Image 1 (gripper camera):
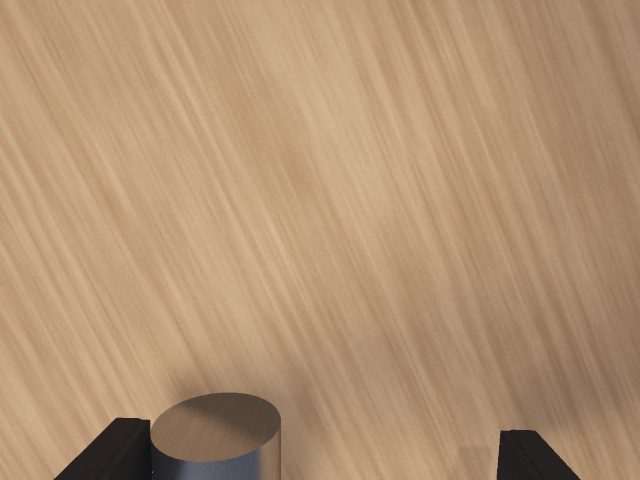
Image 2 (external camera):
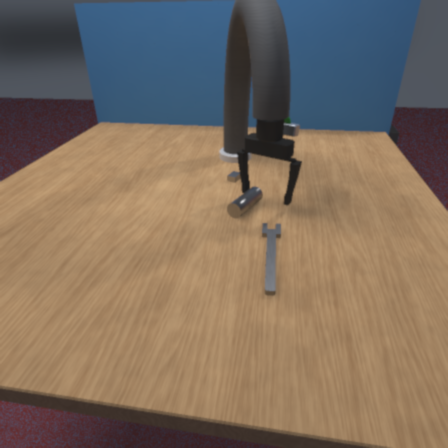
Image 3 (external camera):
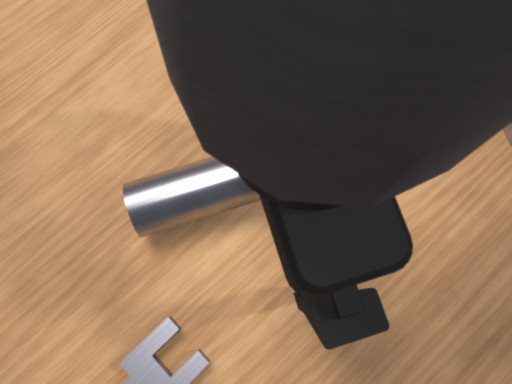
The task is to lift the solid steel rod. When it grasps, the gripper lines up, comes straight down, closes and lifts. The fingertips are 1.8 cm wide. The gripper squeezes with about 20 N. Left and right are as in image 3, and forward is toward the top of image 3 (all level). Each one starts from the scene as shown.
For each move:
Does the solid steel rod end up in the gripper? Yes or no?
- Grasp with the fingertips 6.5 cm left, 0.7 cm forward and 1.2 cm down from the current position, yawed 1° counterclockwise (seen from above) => Yes
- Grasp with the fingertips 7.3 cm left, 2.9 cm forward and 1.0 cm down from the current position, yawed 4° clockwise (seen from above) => Yes
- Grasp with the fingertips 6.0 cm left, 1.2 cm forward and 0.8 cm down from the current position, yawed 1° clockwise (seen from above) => Yes
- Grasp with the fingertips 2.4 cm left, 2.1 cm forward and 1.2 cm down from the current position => Yes
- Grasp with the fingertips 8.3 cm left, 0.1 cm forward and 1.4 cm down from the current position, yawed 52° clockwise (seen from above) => No
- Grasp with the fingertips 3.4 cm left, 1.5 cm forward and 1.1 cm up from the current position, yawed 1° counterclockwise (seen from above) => No
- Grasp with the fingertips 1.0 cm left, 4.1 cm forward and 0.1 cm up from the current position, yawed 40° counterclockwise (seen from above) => No
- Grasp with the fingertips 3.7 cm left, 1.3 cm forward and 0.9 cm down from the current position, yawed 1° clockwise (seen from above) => Yes
